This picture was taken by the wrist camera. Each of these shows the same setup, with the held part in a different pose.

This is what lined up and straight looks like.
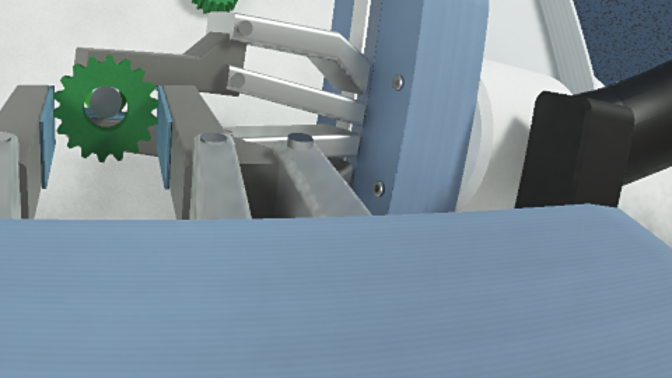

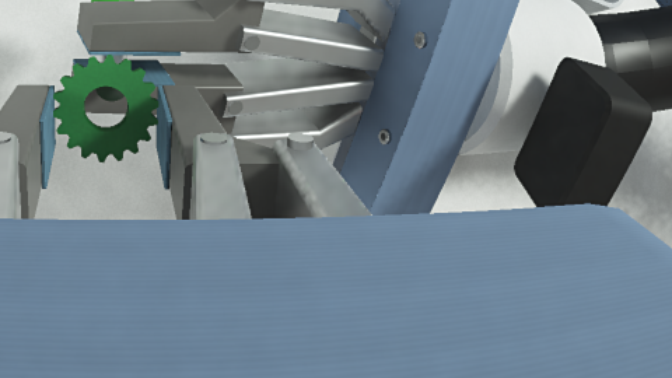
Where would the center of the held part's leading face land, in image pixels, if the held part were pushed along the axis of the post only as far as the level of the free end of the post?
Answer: (106, 95)

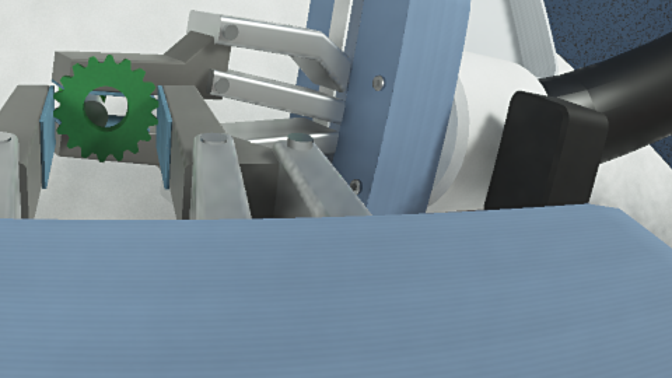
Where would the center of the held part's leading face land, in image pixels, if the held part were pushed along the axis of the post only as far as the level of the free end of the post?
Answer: (104, 102)

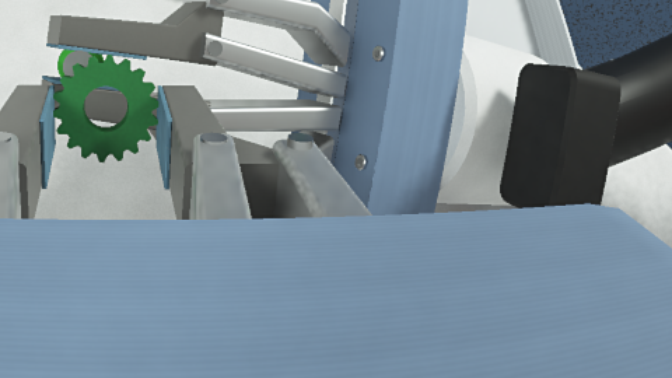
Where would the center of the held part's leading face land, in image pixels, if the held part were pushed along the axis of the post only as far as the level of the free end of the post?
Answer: (105, 103)

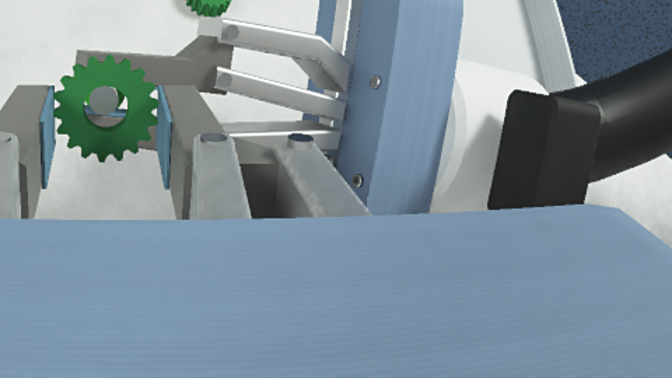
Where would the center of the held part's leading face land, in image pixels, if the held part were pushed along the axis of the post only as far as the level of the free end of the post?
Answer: (105, 97)
